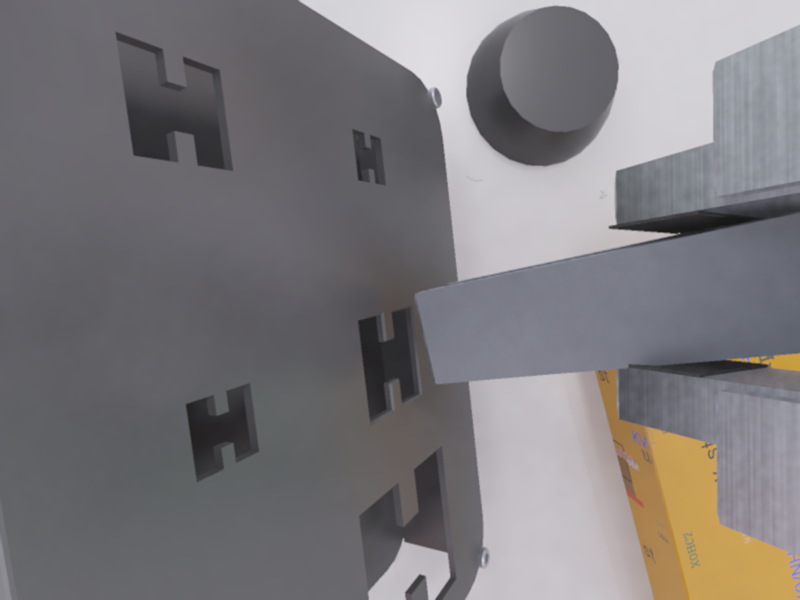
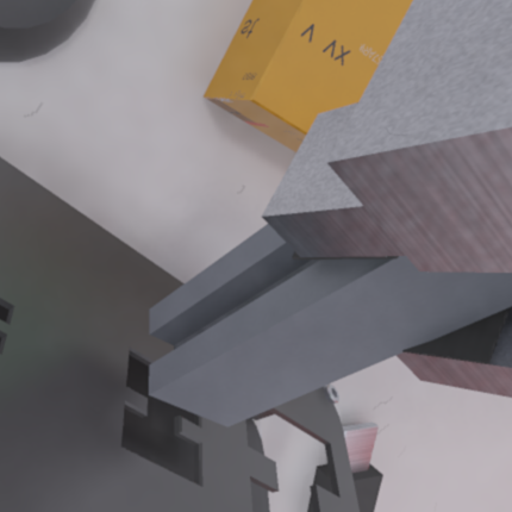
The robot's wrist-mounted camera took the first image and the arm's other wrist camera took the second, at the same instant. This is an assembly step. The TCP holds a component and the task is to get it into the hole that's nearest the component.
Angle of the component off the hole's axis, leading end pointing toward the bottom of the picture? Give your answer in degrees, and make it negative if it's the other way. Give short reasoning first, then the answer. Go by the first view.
Leading end at (441, 330)
50 mm back along its center line: (660, 296)
If it were straight, that would be at (663, 322)
The difference has a component of 26.0 px toward the top of the picture
At about 4.98 px/mm, that's 26.0 / 4.98 = 5.2 mm
Its tail end leans asin(5.2 / 50) = 6° that way, so its leading end points toward the bottom of the picture
Answer: 6
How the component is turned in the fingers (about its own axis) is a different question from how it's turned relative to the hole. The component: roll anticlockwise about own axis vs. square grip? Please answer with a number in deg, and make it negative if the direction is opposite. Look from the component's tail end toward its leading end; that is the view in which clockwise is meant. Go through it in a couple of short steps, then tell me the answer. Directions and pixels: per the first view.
Across its leading end, its midline runs from (432, 292) to (449, 366)
Square in the fingers, that would run from (435, 292) to (447, 368)
So it's rolled about 8° anticlockwise
Answer: 8
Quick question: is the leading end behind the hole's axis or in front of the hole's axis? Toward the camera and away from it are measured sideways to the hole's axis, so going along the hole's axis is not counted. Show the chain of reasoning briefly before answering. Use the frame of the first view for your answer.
The first view: leading end at (441, 330), hole at (393, 360)
The second view: leading end at (184, 368), hole at (165, 415)
Let g be the gap along the axis, d the offset away from the first view's camera, and s the offset downward in the first view
s ≈ -7.7 mm
In the first view it looks 12.4 mm out along the axis: 0.84 g + 0.54 d + 0.02 s = 12.4
In the second view it looks -8.0 mm across the axis (down is positive): -0.69 d + 0.73 s = -8.0
Solving: g = 12.7 mm, d = 3.4 mm
Answer: Behind
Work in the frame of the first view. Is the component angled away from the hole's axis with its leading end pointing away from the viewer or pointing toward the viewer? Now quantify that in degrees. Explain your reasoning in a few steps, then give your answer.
If it were straight, the component would be seen about 63° from end-on
It's seen about 62° from end-on
Its tail end leans 63 - 62 = 1° toward the viewer, so its leading end points away from the viewer
Answer: 1° away
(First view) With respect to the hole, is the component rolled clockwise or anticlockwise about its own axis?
Anticlockwise
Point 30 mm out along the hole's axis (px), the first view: (502, 360)
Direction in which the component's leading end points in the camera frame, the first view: [-0.83, 0.17, 0.53]
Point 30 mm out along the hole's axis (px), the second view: (268, 374)
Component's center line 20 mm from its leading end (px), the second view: (249, 331)
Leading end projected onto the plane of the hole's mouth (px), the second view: (145, 385)
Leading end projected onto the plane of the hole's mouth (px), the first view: (399, 331)
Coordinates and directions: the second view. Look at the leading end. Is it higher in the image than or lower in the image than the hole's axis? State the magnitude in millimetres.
8.1 mm higher
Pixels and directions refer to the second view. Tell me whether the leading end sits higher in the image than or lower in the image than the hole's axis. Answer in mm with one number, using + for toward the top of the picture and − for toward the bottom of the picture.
8.1
